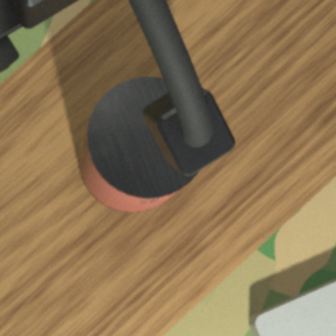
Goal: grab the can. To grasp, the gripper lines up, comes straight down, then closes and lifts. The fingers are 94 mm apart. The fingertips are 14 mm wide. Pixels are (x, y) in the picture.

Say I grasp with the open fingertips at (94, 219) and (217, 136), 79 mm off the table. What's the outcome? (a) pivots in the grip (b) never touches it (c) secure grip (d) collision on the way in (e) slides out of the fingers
c
